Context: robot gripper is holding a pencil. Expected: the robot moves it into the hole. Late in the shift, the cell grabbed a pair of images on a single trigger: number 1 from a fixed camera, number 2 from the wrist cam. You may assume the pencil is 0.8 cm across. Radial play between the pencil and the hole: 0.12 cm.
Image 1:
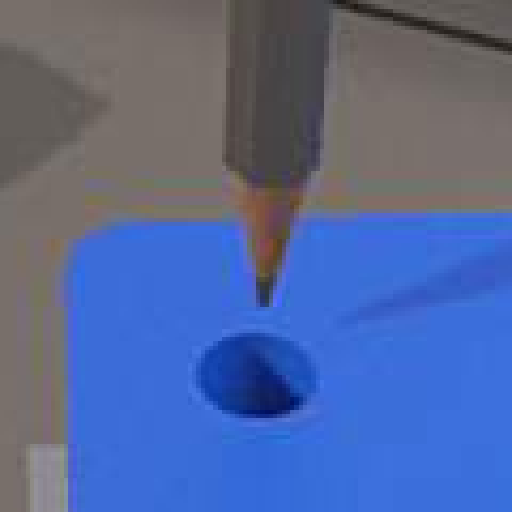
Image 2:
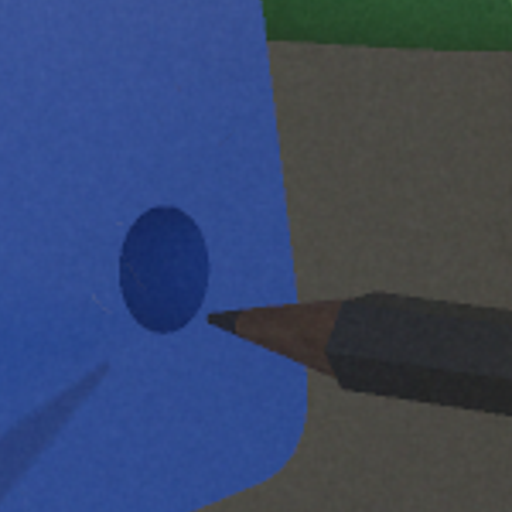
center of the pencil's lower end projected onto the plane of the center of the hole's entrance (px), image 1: (261, 342)
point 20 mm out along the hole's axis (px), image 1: (262, 201)
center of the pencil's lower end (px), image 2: (209, 318)

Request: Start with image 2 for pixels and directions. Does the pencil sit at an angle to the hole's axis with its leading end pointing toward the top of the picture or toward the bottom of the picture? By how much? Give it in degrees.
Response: 9° up

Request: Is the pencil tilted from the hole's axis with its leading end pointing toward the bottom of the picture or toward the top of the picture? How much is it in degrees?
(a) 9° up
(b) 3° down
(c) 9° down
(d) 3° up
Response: a
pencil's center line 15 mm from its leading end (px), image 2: (364, 341)
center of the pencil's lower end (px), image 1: (263, 305)
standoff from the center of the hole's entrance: 4 mm
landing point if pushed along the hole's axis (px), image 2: (164, 320)
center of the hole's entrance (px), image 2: (165, 269)
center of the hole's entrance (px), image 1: (257, 375)

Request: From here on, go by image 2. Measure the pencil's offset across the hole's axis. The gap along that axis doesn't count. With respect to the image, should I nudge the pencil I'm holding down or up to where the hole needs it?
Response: up

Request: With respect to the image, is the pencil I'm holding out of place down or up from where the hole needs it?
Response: down
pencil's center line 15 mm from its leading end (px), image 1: (271, 157)
